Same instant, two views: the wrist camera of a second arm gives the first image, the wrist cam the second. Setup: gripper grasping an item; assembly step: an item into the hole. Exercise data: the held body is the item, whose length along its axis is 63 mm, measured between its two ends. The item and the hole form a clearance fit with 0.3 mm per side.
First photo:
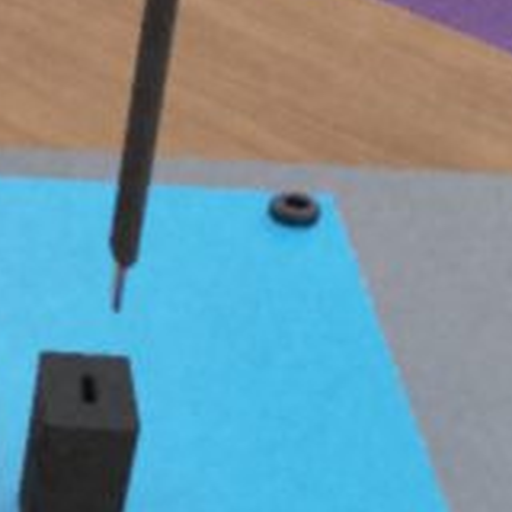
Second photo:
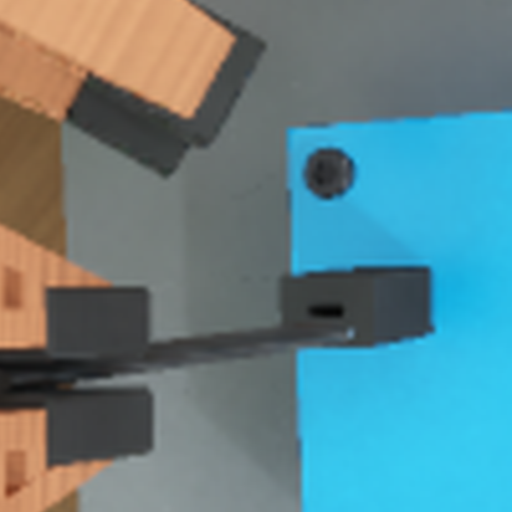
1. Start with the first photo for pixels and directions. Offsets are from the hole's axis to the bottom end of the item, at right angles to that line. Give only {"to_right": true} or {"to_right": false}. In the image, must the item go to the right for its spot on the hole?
{"to_right": false}

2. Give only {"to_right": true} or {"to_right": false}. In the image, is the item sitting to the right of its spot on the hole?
{"to_right": true}

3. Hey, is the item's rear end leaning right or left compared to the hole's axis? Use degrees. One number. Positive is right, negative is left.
-1.2

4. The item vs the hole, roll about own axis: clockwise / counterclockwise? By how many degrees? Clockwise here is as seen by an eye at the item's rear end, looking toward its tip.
Can't tell exactly from this view: probably between 10.0° clockwise and 20.0° counterclockwise. I'd look again from closer, or from another side.

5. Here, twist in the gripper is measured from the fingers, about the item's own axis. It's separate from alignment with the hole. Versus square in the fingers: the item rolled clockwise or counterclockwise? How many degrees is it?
Unclear from this view: somewhere between 22.0° clockwise and 8.0° counterclockwise. A closer look or another angle would help.

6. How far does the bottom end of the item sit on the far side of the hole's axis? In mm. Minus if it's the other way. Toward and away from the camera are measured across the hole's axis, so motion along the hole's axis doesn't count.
4

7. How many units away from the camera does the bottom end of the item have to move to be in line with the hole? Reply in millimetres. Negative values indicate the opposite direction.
-4

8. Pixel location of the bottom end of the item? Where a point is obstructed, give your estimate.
(115, 301)

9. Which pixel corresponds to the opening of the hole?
(88, 389)

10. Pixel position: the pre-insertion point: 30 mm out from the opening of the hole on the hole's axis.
(145, 64)

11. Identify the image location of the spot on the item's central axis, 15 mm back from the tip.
(139, 142)

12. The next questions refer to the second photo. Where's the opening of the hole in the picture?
(326, 311)

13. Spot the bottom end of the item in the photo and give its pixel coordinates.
(338, 331)

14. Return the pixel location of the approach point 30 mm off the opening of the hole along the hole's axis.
(186, 333)

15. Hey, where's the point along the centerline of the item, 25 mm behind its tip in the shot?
(223, 346)

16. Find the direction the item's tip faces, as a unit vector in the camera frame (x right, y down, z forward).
[0.57, -0.05, 0.82]

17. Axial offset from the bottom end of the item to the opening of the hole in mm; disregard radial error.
6 mm

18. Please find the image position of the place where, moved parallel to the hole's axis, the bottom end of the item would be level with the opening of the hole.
(363, 326)

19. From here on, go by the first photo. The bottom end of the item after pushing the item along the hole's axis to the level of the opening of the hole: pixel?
(104, 361)

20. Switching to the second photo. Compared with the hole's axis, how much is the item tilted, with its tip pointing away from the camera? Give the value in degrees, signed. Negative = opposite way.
0.6

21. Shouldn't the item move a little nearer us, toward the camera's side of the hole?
No
